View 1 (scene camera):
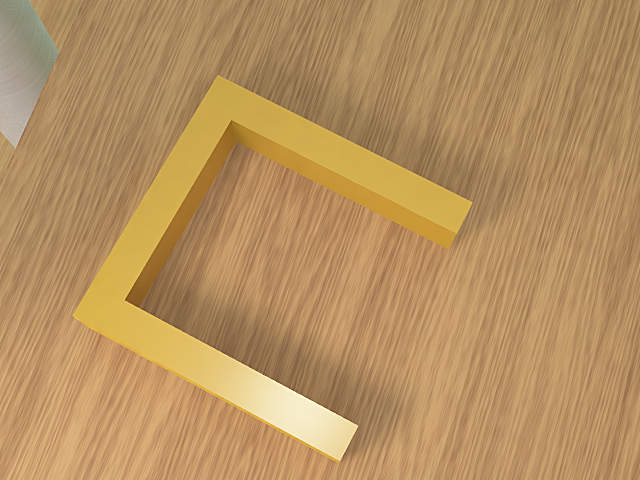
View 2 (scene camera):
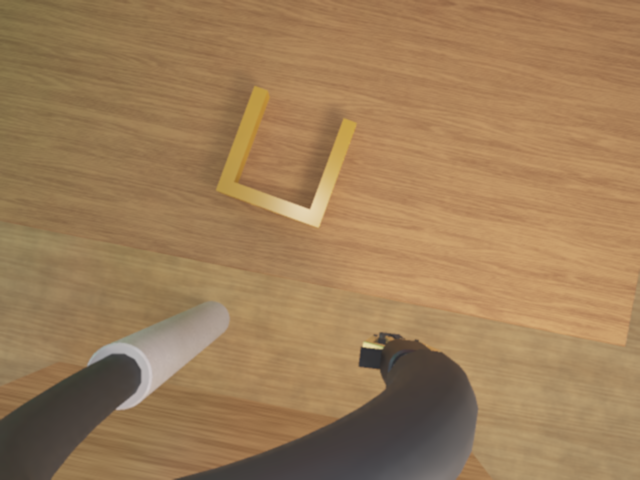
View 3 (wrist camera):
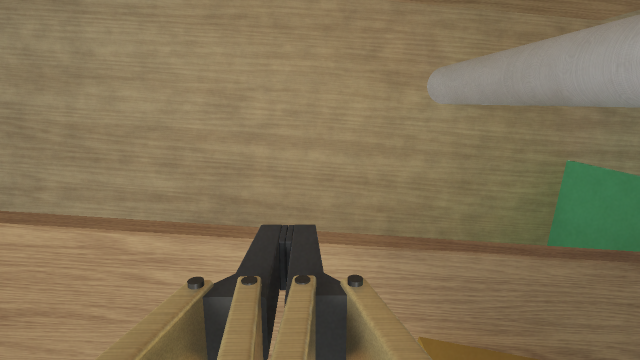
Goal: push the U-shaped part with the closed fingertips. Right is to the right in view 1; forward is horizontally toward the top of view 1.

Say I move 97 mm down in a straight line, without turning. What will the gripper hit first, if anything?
Nothing
